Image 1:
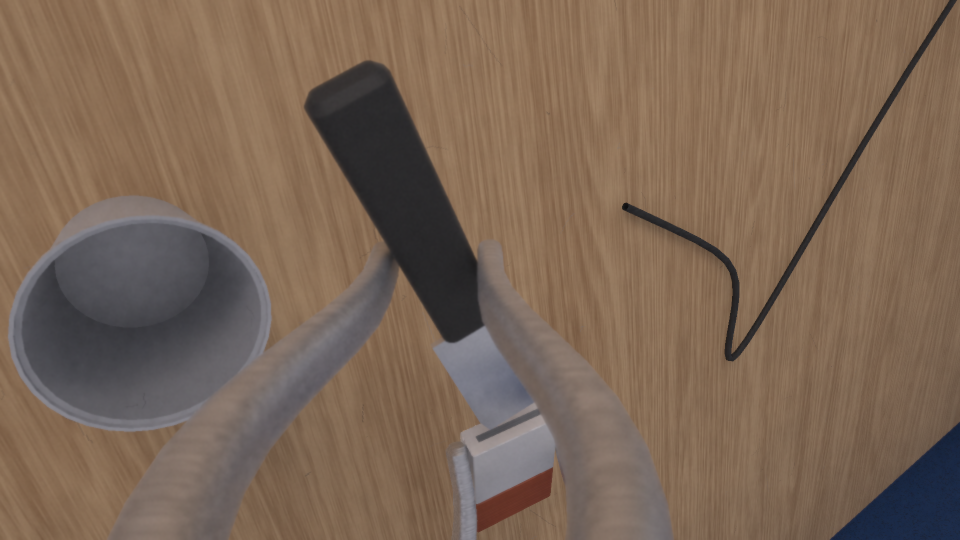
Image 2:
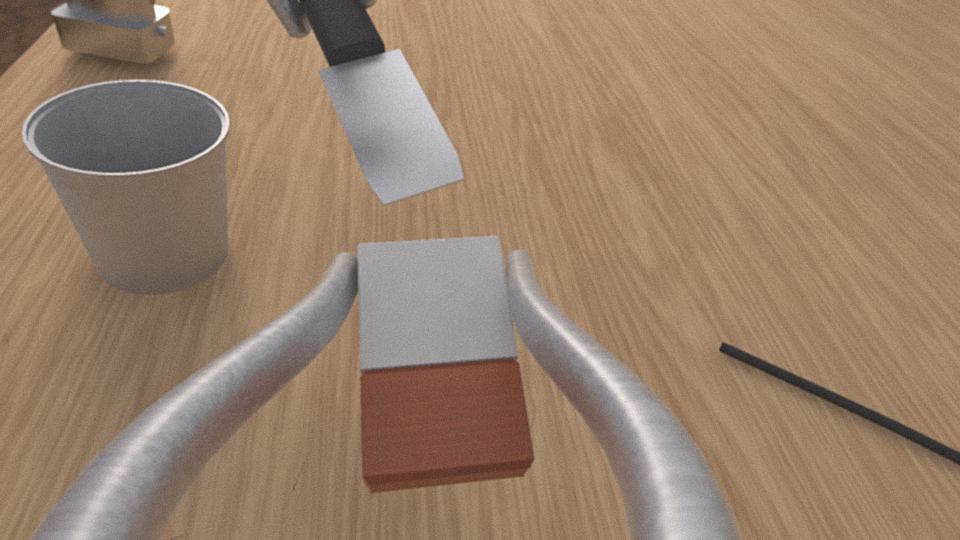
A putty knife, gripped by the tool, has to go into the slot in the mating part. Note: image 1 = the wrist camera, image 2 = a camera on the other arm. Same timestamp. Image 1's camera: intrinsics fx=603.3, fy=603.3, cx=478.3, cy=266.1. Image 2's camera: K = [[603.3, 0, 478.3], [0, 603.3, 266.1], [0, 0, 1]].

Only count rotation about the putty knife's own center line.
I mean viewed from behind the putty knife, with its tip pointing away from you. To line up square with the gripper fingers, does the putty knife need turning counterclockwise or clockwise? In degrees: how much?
Clockwise, 26°
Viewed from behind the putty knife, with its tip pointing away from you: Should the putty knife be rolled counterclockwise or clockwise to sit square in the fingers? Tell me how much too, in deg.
Clockwise, 26°
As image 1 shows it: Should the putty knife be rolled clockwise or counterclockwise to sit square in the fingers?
Clockwise
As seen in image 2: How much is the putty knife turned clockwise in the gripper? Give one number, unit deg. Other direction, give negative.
26
